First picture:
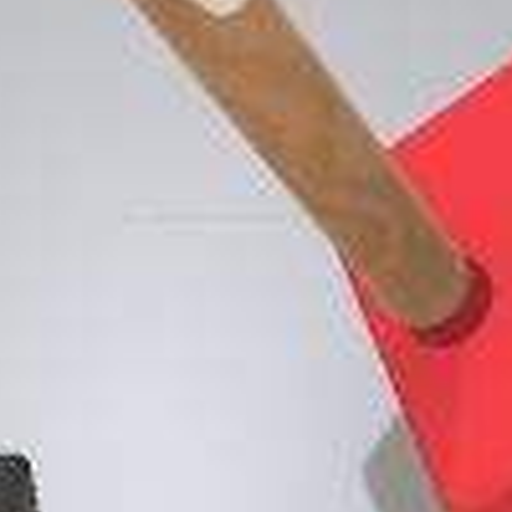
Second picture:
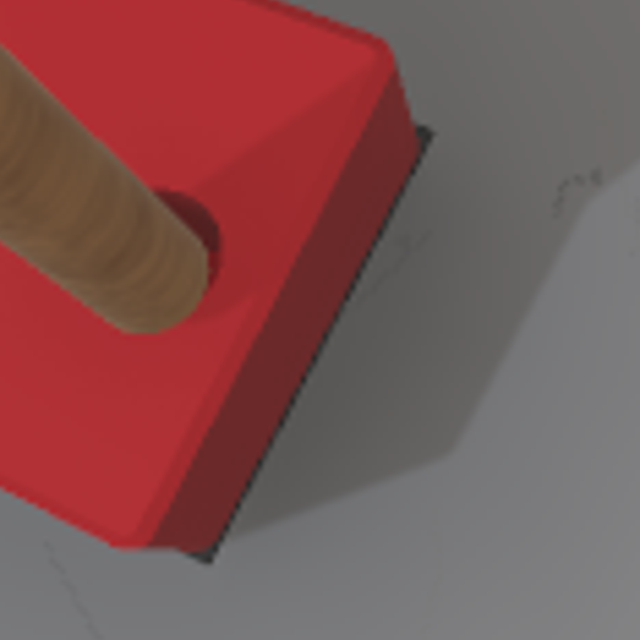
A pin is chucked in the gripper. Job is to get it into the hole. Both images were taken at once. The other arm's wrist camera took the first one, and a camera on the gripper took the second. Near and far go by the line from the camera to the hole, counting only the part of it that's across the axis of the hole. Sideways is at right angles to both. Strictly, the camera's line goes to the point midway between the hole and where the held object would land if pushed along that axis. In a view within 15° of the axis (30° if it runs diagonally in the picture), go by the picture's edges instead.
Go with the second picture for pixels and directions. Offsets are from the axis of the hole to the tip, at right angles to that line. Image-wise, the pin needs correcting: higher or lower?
Higher

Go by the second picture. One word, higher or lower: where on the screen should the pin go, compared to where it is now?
higher

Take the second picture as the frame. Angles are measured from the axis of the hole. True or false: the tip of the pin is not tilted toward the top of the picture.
True

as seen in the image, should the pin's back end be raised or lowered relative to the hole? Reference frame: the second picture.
it should be lowered.

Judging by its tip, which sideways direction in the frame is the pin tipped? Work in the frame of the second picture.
Right

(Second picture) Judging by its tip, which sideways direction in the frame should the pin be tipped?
Left

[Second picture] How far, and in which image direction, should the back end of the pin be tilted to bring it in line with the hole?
8° to the right
